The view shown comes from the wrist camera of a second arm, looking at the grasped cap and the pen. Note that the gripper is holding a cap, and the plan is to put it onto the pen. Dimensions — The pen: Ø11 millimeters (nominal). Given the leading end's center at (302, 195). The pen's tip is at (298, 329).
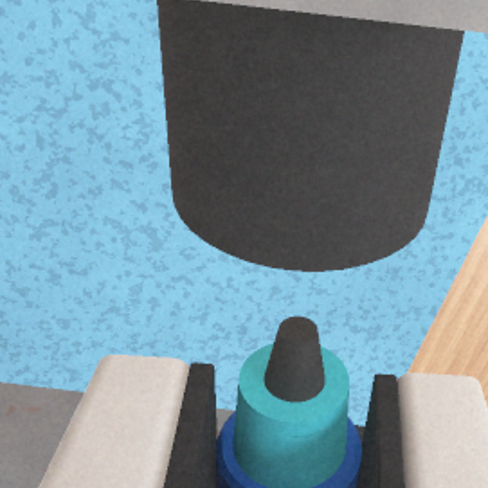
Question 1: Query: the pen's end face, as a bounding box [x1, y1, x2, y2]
[278, 316, 317, 343]

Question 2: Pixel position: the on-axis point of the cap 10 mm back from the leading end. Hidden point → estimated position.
(312, 36)

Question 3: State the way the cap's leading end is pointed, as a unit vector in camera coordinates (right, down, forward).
[-0.12, 0.75, 0.65]

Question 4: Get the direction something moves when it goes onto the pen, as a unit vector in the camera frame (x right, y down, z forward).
[-0.12, 0.75, 0.65]

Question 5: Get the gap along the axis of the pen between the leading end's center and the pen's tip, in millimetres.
17.2 mm

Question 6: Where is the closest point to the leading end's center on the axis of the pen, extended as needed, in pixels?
(311, 147)

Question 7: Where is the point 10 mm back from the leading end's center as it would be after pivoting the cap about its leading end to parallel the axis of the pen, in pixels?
(313, 35)

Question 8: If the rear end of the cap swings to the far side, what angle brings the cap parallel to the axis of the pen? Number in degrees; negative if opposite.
0

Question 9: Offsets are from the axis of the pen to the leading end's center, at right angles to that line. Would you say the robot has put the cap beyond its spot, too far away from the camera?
No

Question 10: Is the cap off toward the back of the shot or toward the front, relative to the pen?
Toward the front
